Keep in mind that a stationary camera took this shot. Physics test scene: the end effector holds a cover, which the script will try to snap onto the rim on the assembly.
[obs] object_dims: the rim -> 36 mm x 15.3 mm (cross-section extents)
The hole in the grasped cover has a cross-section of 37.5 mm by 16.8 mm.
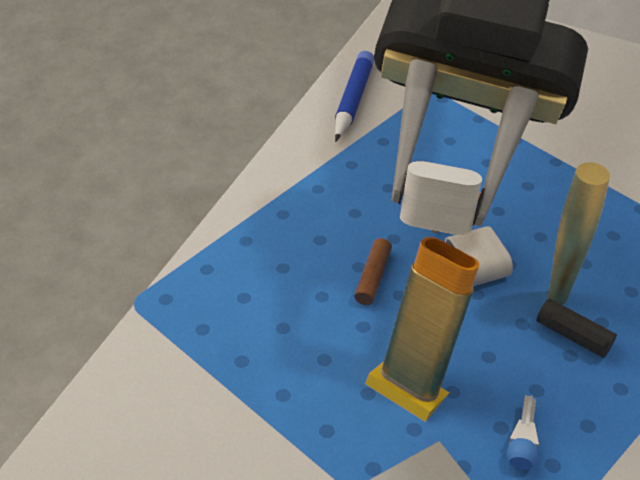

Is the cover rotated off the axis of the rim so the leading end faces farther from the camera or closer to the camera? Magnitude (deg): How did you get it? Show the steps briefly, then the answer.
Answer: If it were straight, the cover would be seen about 60° from end-on
It's seen about 62° from end-on
Its tail end leans 62 - 60 = 2° farther from the camera, so its leading end points closer to the camera
Answer: closer, 2°

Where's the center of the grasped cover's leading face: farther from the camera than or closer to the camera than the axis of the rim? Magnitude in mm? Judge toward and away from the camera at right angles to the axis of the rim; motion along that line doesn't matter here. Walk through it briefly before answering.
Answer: Leading end at [435, 222], rim at [449, 253]
Gap along the axis ≈ 13.5 mm
Pushed straight on, it lands at [429, 242]
Its miss has a component of 4.4 px farther from the camera
Scale that way ≈ 0.92 px/mm
Offset = 4.4 / 0.92 = 4.8 mm
Answer: farther, 4.8 mm

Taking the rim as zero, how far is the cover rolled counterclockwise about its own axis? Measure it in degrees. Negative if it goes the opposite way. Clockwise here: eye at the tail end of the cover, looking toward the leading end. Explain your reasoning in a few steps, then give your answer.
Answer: Across its leading end, its midline runs from [400, 215] to [471, 229]
Matched to the rim, that would run from [405, 210] to [467, 235]
So it's rolled about 23° counterclockwise
Answer: 23

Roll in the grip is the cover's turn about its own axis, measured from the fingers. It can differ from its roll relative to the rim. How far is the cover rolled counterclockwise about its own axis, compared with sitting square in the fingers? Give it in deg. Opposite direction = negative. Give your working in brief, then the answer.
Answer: Across its leading end, its midline runs from [400, 215] to [471, 229]
Square in the fingers, that would run from [400, 215] to [471, 229]
So it's rolled about 0°
Answer: 0

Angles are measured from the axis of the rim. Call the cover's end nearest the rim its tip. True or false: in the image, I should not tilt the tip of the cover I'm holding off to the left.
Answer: False

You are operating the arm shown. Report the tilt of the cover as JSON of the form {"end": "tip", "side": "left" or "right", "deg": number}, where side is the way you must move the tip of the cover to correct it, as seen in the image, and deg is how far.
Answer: {"end": "tip", "side": "left", "deg": 6}

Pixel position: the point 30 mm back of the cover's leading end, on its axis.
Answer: [444, 174]

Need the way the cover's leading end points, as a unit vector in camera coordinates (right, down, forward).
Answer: [-0.10, 0.86, 0.49]

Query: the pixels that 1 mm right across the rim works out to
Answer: 1.8

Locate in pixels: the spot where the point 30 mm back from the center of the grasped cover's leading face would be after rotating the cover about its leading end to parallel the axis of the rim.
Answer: [449, 176]
